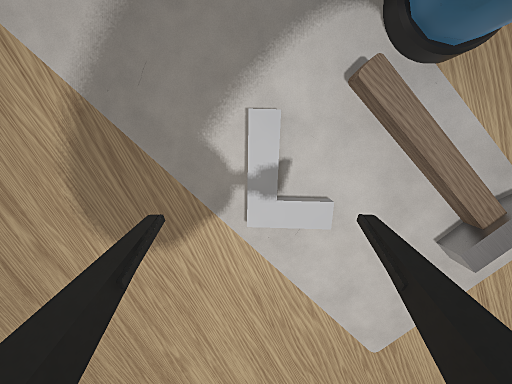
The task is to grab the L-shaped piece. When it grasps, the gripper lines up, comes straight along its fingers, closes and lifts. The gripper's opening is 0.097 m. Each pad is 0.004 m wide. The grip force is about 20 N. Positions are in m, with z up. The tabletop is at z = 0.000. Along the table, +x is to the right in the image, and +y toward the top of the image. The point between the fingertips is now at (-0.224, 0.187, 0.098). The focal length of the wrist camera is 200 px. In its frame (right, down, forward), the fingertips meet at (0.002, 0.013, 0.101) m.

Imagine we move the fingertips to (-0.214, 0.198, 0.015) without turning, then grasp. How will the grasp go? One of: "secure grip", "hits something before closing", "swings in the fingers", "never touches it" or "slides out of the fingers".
never touches it

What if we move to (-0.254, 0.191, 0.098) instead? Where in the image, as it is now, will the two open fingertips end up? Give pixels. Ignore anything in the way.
(105, 210) and (297, 210)

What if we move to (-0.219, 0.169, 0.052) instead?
(202, 219) and (331, 219)
